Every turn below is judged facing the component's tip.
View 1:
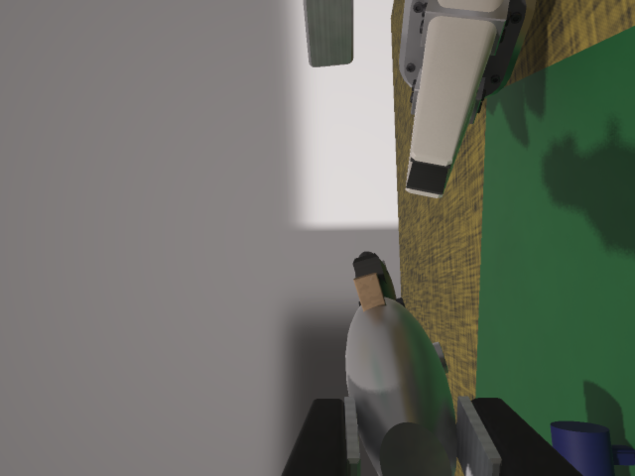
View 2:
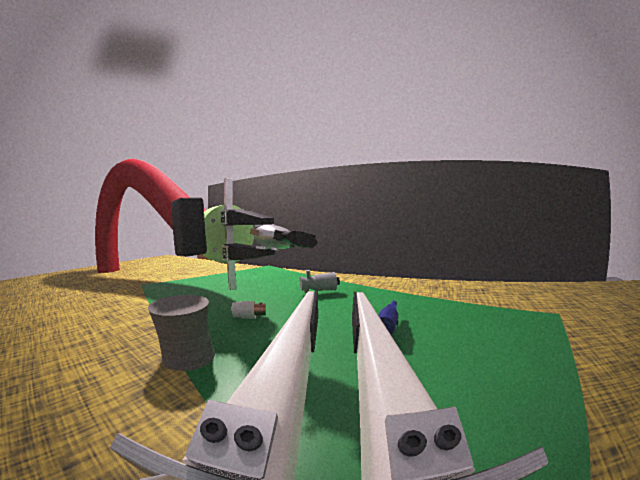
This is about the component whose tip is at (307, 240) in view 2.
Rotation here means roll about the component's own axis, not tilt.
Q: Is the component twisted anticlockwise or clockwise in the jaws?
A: clockwise

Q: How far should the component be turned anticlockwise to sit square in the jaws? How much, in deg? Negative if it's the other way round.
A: 16

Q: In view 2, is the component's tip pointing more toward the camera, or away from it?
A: toward
